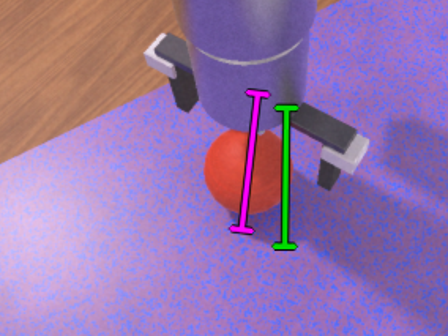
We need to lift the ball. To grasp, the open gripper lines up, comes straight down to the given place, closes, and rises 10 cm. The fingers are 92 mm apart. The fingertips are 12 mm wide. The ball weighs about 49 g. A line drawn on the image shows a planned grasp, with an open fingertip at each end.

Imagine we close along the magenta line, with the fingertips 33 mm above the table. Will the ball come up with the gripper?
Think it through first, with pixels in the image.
Open fingertips: (241, 229) and (257, 93)
Way in: clear.
The fingers overlap it by 21 mm from their tips.
Width at the pads: 51 mm
Once gripped, the pads press on it about 10° from head-on.
Weight: about 49 g
Center of mass: (248, 169), 1 mm horizontally from the middle of where it's gripped
The pads can hold that.
Answer: Yes.
